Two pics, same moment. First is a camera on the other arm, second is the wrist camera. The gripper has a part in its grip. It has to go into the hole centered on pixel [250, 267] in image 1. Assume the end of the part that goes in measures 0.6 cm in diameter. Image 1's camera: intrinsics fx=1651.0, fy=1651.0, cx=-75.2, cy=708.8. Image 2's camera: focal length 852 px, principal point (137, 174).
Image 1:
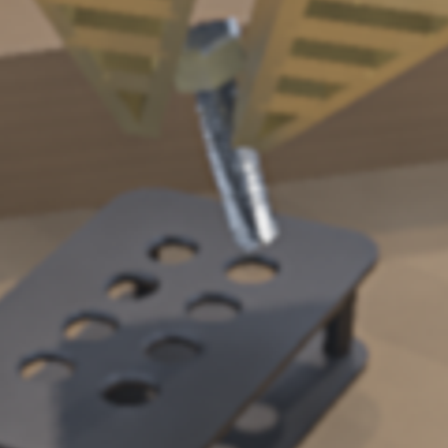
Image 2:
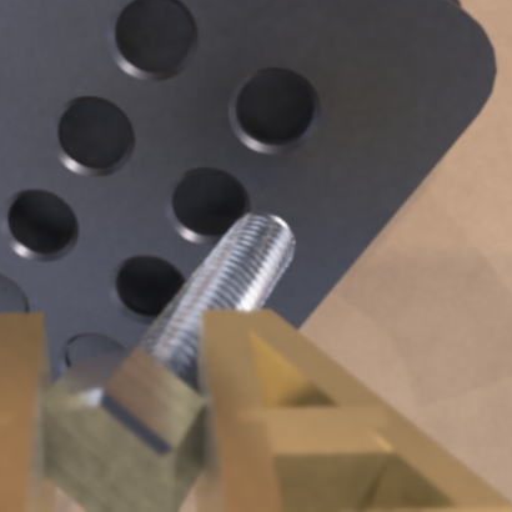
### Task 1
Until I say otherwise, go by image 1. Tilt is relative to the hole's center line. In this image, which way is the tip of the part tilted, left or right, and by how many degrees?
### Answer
Right, 16 degrees

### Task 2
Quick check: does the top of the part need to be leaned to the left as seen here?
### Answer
No.

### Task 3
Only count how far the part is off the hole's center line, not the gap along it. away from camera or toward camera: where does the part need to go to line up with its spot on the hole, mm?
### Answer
away from camera, 8.8 mm

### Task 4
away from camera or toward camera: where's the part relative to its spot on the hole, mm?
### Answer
toward camera, 8.8 mm

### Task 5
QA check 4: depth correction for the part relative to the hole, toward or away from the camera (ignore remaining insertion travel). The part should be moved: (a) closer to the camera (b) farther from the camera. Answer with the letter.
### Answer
b
